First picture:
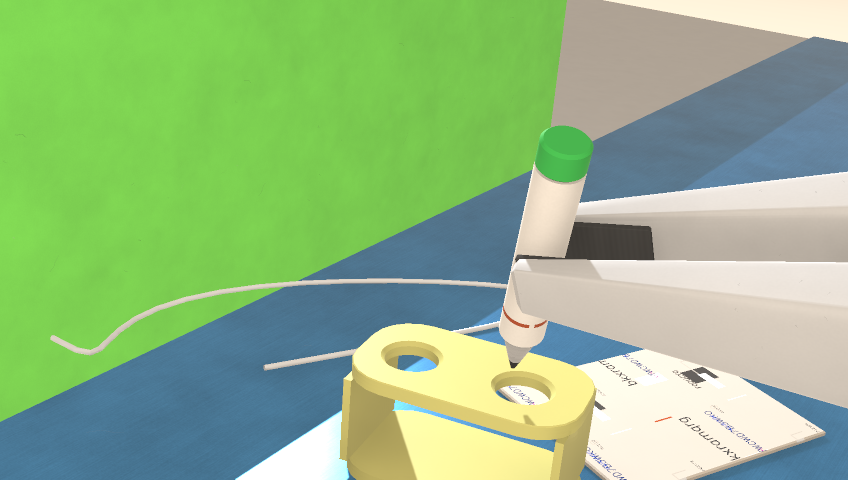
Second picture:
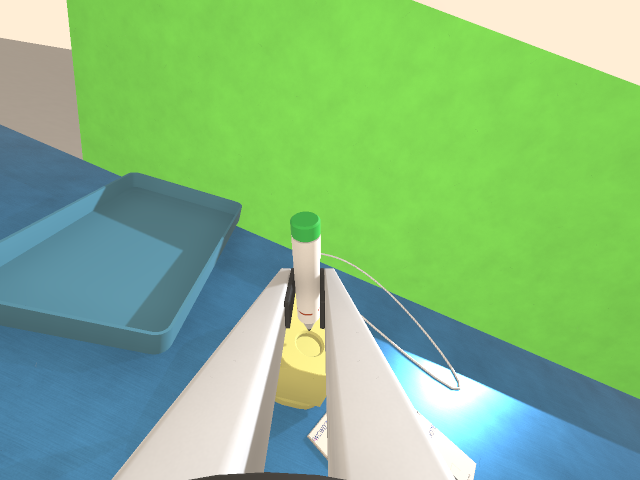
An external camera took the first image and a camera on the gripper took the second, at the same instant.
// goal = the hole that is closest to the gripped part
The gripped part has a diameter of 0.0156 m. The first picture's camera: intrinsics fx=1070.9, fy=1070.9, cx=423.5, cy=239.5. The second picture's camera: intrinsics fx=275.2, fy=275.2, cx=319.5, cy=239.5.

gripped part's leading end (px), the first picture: (512, 366)
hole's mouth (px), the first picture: (523, 387)
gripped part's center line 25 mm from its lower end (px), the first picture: (524, 318)
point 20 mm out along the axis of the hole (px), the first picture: (530, 337)
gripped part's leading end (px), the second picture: (309, 330)
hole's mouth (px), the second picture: (309, 343)
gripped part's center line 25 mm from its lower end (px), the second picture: (308, 309)
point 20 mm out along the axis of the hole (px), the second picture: (318, 325)
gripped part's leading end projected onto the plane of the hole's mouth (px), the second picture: (305, 337)
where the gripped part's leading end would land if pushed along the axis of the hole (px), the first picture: (510, 388)

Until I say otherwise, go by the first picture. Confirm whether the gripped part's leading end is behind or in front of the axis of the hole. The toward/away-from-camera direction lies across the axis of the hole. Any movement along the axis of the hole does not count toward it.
in front

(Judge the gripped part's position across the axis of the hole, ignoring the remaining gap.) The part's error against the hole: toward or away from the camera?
Toward

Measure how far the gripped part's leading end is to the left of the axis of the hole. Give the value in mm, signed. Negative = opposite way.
5

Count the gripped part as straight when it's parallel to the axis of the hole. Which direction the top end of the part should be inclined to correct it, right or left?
It should be inclined to the left.

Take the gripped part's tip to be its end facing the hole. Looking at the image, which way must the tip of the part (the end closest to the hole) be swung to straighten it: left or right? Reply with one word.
right

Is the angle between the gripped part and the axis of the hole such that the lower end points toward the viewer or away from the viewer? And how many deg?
19.8° away

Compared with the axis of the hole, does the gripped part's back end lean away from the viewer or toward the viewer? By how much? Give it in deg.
19.8° toward

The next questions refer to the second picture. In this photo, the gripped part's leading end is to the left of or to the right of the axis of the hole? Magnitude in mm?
4 mm left

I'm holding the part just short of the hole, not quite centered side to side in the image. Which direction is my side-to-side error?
Leftward.
